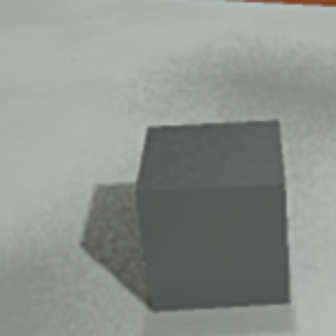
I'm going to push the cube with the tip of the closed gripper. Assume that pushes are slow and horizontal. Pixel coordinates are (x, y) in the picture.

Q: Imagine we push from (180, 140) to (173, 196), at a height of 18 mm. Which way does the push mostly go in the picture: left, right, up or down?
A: down

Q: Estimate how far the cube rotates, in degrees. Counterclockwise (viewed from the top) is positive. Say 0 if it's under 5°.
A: 32
